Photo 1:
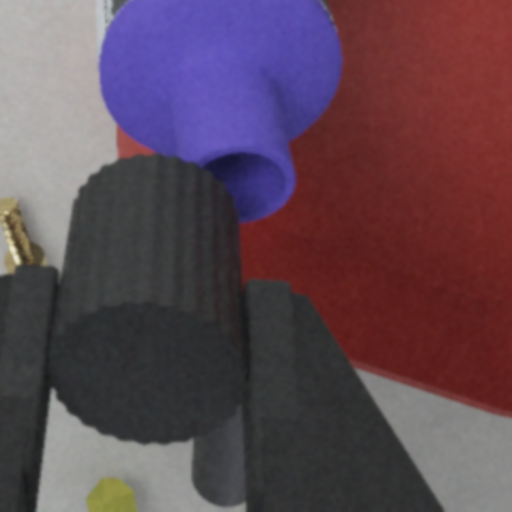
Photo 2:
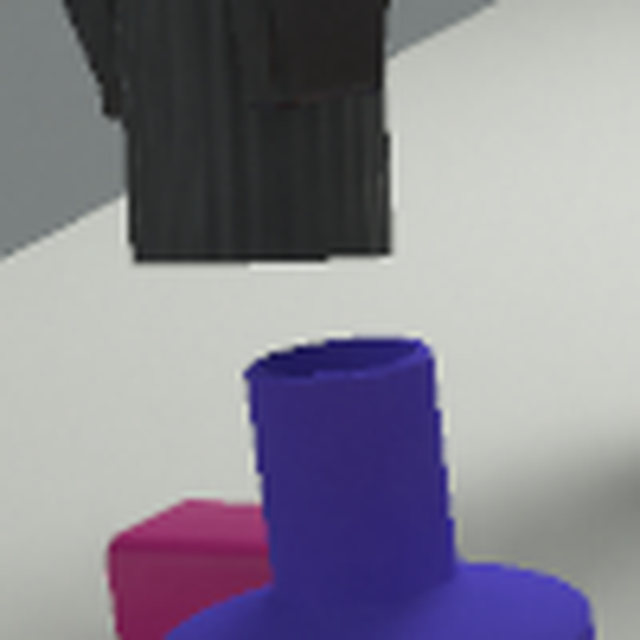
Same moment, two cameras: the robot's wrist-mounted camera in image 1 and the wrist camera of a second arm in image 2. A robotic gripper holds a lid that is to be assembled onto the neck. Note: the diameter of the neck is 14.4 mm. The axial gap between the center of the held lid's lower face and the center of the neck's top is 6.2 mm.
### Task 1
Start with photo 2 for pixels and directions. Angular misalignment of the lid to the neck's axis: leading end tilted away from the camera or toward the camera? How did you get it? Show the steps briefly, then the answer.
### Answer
If it were straight, the lid would be seen about 80° from end-on
It's seen about 89° from end-on
Its back end leans 89 - 80 = 9° away from the camera, so its leading end points toward the camera
Answer: Toward
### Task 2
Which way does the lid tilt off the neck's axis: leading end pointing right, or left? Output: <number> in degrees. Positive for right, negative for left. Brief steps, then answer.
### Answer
Leading end at [262, 260]
10 mm back along its center line: [256, 129]
If it were straight, that would be at [245, 131]
The difference has a component of 10.8 px right
At about 13.0 px/mm, that's 10.8 / 13.0 = 0.8 mm
Its back end leans asin(0.8 / 10) = 5° that way, so its leading end points left
Answer: -5
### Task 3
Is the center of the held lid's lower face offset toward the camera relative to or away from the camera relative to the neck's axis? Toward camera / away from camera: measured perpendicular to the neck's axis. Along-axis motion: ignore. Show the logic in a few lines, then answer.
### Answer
Photo 2: leading end at [262, 260], neck at [338, 357]
Photo 1: leading end at [154, 221], neck at [238, 186]
Let g be the gap along the axis, d the offset away from photo 2's camera, and s the offset to the right in photo 2
s ≈ -4.8 mm
In photo 2 it looks 8.1 mm out along the axis: 0.98 g + 0.2 d = 8.1
In photo 1 it looks -10.7 mm across the axis (right is positive): -0.78 d + 0.63 s = -10.7
Solving: g = 6.3 mm, d = 9.8 mm
Answer: Away
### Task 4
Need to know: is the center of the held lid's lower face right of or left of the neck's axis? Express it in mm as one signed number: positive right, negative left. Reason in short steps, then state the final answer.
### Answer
Leading end at [262, 260], neck at [338, 357]
Gap along the axis ≈ 6.2 mm
Pushed straight on, it lands at [273, 339]
Its miss has a component of 62.0 px left
Scale that way ≈ 12.98 px/mm
Offset = 62.0 / 12.98 = 4.8 mm
Answer: -4.8
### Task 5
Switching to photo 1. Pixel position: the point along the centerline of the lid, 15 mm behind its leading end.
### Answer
[149, 308]
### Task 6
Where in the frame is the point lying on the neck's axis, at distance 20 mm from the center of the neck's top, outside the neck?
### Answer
[260, 314]
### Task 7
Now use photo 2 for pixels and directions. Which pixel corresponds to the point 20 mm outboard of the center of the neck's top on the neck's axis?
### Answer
[304, 91]
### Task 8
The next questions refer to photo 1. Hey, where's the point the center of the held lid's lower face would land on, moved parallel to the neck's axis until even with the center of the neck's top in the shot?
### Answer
[151, 184]
